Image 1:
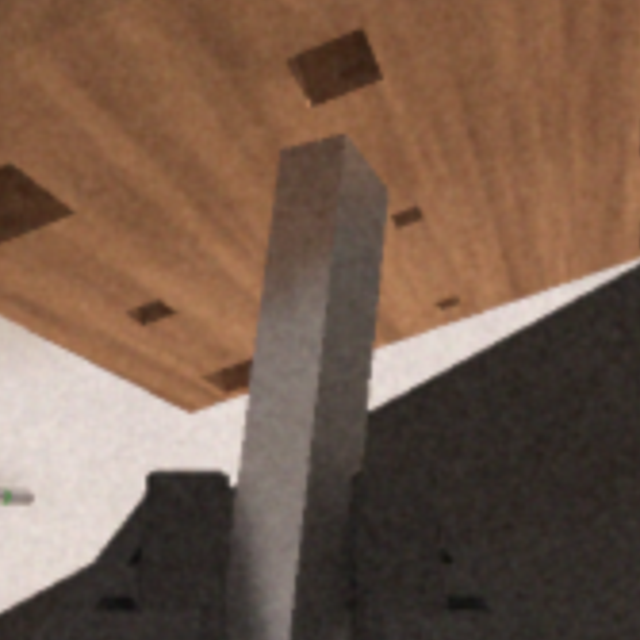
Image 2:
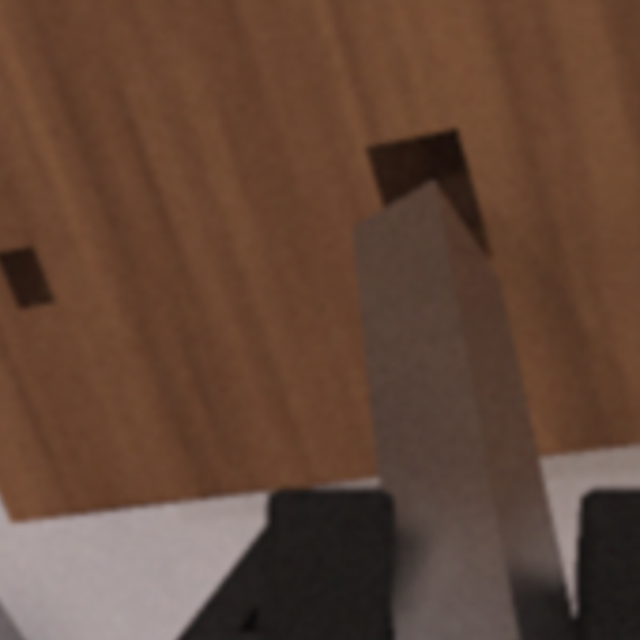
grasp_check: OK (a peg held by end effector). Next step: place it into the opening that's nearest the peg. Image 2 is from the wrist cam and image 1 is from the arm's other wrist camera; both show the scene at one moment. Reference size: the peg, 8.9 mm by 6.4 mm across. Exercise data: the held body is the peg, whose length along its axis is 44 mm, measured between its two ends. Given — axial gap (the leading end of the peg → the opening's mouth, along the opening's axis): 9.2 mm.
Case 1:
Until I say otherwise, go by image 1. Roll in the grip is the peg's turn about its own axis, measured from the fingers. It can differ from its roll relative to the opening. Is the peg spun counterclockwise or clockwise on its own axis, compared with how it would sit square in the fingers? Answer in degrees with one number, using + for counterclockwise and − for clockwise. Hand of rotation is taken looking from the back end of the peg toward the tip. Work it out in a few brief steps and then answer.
Across its tip, its midline runs from (304,177) to (368,162)
Square in the fingers, that would run from (300,167) to (371,173)
So it's rolled about 29° counterclockwise
Final answer: 29
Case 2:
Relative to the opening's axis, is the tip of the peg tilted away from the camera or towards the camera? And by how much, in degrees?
12° away
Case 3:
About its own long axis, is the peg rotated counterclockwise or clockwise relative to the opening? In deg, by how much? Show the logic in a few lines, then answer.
Across its tip, its midline runs from (304,177) to (368,162)
Matched to the opening, that would run from (301,173) to (371,167)
So it's rolled about 13° counterclockwise
Final answer: 13° counterclockwise
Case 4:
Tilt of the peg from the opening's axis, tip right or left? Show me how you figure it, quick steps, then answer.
Tip at (335,170)
30 mm back along its center line: (299,488)
If it were straight, that would be at (429,491)
The difference has a component of 119.3 px left
At about 12.05 px/mm, that's 119.3 / 12.05 = 9.9 mm
Its back end leans asin(9.9 / 30) = 19° that way, so its tip points right
Final answer: right
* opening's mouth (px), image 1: (335,69)
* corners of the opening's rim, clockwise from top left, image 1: (284,59), (362,27), (383,79), (311,108)
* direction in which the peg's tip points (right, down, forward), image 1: [0.11, -0.95, 0.28]
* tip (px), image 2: (426,253)
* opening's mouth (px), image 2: (429,202)
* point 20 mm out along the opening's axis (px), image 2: (338,315)
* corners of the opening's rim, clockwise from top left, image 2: (364,146), (457,127), (493,257), (403,273)
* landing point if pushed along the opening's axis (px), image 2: (463,204)
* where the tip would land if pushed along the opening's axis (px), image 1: (308,77)
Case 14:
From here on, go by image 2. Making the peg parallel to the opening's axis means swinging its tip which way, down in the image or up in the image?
down
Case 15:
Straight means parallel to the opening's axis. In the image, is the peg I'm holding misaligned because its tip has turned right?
No
